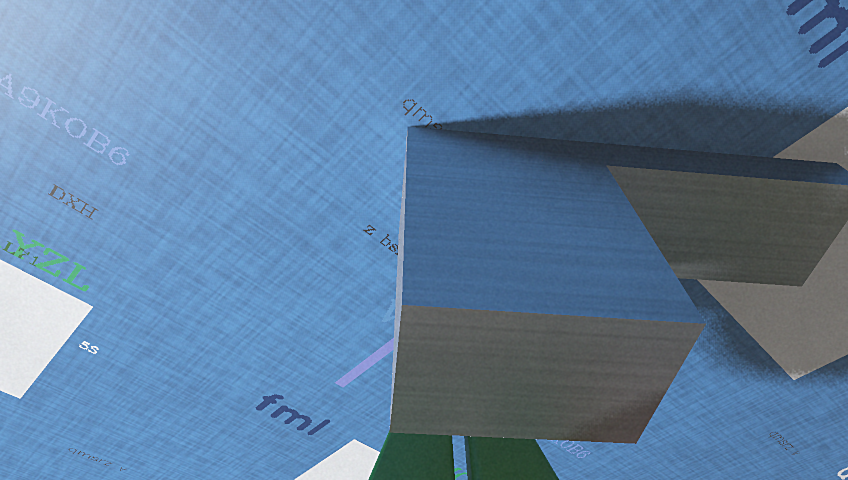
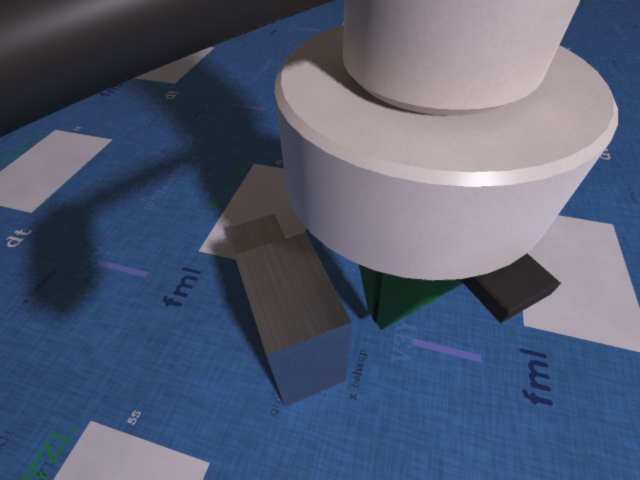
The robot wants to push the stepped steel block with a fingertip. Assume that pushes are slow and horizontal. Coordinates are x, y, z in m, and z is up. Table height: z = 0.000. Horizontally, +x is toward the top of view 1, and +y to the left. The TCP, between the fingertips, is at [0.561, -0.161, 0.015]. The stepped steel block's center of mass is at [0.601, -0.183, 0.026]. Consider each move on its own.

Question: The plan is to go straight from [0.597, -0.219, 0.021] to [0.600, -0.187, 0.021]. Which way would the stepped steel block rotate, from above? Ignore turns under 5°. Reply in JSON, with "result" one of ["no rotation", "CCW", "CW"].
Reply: {"result": "no rotation"}

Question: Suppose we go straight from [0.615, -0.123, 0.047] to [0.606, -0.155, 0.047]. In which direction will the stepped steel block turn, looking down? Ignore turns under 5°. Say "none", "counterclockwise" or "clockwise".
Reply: none

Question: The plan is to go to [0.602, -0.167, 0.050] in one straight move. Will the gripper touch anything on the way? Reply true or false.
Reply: true

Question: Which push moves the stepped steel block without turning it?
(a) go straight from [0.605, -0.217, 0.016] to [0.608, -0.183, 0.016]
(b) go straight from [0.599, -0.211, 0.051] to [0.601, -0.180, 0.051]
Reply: (b)

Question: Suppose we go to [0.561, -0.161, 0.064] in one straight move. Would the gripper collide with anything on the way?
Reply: No

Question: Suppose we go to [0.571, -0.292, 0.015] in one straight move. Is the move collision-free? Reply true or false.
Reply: true

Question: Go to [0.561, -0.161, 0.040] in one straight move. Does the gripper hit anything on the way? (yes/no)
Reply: no
